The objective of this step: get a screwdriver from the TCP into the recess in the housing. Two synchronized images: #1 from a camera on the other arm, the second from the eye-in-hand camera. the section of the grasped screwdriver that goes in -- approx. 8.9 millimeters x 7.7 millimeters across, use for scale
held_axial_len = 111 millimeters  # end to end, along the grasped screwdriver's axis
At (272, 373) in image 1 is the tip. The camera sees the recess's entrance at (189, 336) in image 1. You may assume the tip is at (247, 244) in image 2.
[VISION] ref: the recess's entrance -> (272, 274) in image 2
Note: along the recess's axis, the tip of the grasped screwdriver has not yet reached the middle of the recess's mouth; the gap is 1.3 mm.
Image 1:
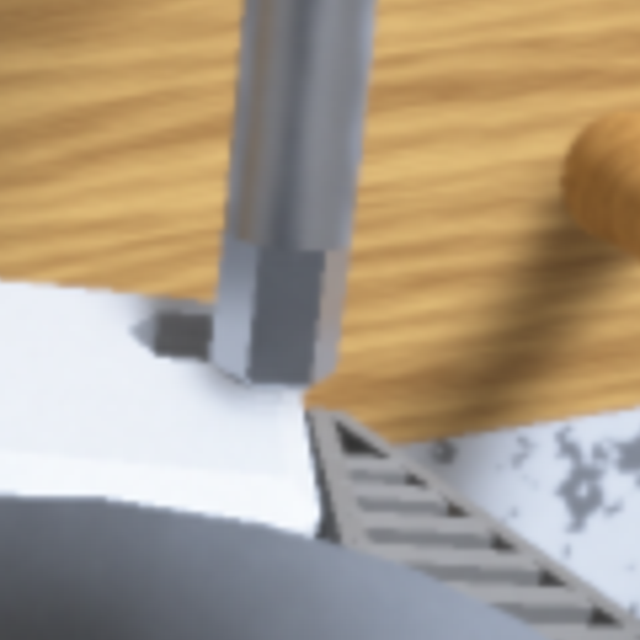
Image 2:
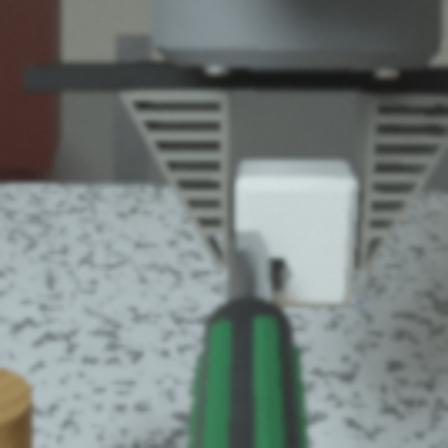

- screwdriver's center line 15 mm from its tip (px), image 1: (294, 162)
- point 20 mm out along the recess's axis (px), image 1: (218, 77)
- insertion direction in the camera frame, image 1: [-0.08, 0.93, 0.37]
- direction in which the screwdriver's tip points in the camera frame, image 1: [-0.07, 0.96, 0.26]
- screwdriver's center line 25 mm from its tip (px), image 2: (248, 305)
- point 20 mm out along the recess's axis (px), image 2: (273, 314)
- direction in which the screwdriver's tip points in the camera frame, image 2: [0.03, -0.45, 0.89]
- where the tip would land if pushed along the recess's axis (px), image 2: (248, 242)
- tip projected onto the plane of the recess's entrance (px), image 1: (270, 389)
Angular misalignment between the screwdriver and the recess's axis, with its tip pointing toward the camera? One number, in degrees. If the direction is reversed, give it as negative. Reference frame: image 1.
6.4
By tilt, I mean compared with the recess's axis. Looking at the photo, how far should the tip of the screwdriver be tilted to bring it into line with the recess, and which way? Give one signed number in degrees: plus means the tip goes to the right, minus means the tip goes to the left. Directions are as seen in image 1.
-1.6°
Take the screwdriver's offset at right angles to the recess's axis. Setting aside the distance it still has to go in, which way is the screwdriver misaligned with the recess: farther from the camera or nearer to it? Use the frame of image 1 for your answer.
Nearer
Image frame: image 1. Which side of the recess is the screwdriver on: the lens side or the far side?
the lens side
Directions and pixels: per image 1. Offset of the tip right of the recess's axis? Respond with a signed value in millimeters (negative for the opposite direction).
6.3
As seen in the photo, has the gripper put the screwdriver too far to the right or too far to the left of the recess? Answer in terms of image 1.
It has put it too far to the right.
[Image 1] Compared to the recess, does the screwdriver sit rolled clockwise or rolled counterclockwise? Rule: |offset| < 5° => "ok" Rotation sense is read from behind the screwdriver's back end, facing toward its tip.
ok
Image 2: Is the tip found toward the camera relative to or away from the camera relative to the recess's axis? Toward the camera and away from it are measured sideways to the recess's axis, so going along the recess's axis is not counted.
toward
